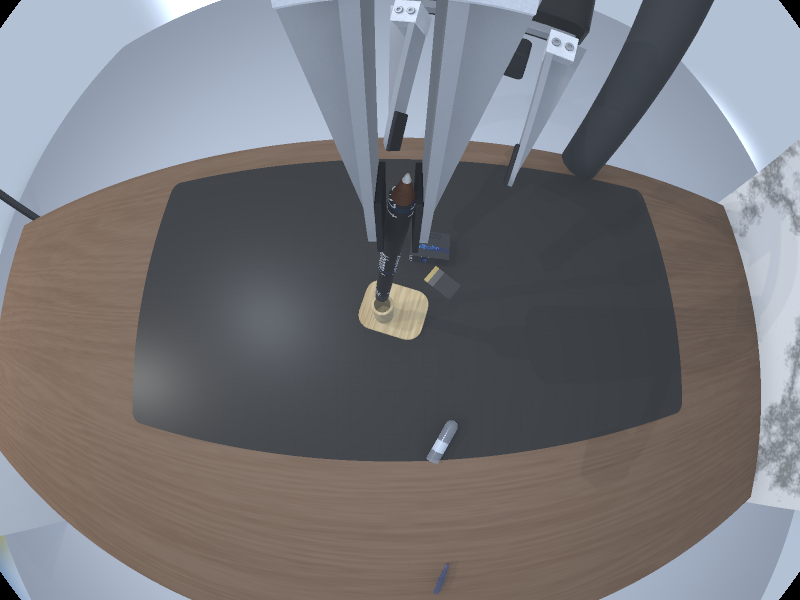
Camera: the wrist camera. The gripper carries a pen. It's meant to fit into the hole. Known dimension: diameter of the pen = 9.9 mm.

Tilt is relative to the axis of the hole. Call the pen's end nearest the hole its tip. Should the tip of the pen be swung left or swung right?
It should be swung right.
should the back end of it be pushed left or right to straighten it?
left
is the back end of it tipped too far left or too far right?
right
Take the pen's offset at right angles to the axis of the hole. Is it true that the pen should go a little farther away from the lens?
No
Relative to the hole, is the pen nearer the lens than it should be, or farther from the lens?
Farther
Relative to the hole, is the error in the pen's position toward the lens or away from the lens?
Away from the lens
